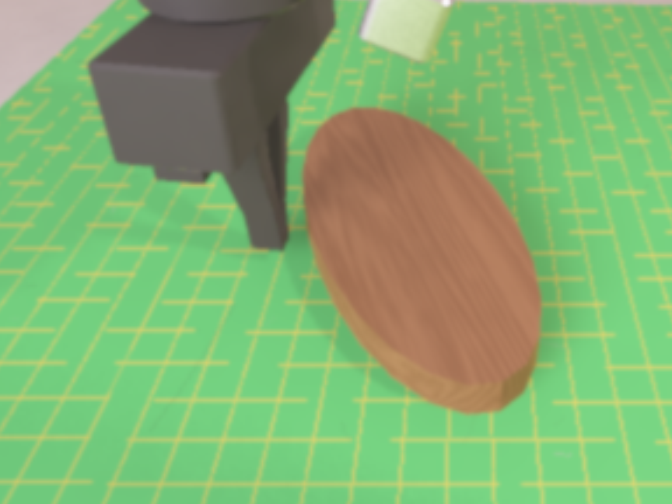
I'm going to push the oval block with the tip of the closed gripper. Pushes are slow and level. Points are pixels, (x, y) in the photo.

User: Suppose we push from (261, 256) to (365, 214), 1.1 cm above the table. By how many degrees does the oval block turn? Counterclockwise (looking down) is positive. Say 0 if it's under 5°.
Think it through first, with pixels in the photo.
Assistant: In the photo, it goes mostly right.
The center of mass is at (409, 226). Projected to the push's height, it's at (409, 221).
The push's line passes above the center of mass.
Pushing right, above the center of mass, turns it clockwise.
Answer: -15
